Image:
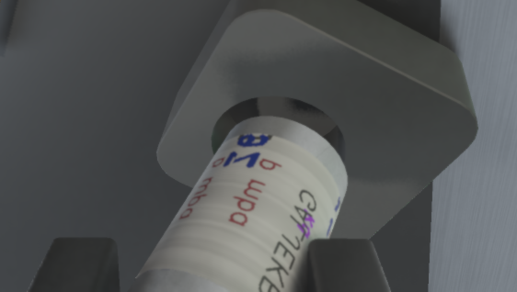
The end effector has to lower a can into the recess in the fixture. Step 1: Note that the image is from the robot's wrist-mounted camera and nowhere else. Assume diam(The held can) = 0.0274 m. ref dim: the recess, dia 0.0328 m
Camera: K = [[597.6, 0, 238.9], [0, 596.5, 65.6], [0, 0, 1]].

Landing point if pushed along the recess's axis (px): (291, 119)
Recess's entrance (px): (277, 148)
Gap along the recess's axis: 13.8 mm
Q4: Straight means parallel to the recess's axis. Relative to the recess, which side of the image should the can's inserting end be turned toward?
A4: Left
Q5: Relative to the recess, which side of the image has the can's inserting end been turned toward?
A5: Right
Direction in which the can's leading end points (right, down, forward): [0.39, -0.54, 0.74]
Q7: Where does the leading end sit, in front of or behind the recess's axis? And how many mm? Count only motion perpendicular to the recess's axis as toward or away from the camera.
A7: 9.9 mm in front
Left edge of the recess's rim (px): (211, 140)
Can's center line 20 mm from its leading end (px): (252, 231)
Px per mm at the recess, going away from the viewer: 3.0
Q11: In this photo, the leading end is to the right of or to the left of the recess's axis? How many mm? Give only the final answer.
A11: 2.5 mm right
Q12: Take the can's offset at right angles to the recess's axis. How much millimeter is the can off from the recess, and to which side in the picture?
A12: 2.5 mm to the right
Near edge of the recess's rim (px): (283, 96)
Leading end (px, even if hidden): (286, 161)
